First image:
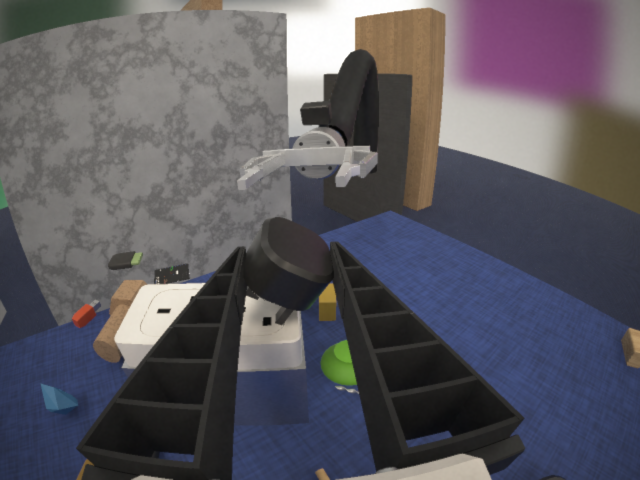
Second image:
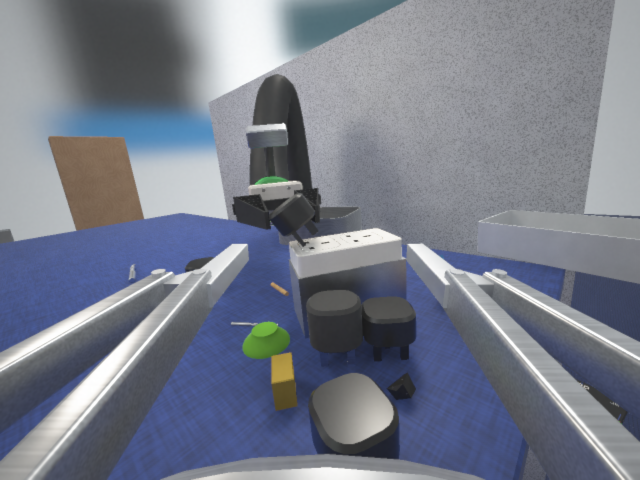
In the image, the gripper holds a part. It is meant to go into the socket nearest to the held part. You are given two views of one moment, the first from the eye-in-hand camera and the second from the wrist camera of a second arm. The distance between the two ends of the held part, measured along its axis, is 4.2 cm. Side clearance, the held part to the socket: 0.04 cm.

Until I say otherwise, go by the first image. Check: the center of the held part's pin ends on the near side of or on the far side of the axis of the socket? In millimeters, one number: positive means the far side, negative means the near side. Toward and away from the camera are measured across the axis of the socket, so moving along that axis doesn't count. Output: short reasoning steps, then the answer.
The first image: lower end at [263, 300], socket at [251, 309]
The second image: lower end at [309, 237], socket at [318, 243]
Let g be the gap along the axis, d the offset away from the first image's camera, and s the offset to the right in the first image
s ≈ 7.6 mm
In the first image it looks 3.8 mm out along the axis: 0.77 g + 0.63 d - 0.02 s = 3.8
In the second image it looks 6.8 mm out along the axis: 0.96 g - 0.25 d - 0.1 s = 6.8
Solving: g = 7.2 mm, d = -2.5 mm
Answer: -2.5

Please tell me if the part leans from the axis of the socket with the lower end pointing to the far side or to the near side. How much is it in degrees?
Far side, 11 degrees

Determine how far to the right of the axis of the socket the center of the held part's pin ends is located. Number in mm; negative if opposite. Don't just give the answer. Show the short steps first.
Lower end at [263, 300], socket at [251, 309]
Gap along the axis ≈ 7.1 mm
Pushed straight in, it lands at [264, 310]
Its miss has a component of 13.2 px right
Scale that way ≈ 1.75 px/mm
Offset = 13.2 / 1.75 = 7.5 mm
Answer: 7.5
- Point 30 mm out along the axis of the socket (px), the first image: [244, 264]
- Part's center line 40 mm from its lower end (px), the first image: [298, 248]
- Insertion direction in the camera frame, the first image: [0.00, 0.88, 0.47]
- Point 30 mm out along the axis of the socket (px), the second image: [315, 214]
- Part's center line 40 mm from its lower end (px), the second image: [285, 206]
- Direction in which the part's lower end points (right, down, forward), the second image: [0.59, 0.77, 0.24]
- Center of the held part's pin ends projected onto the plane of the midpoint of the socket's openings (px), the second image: [310, 244]
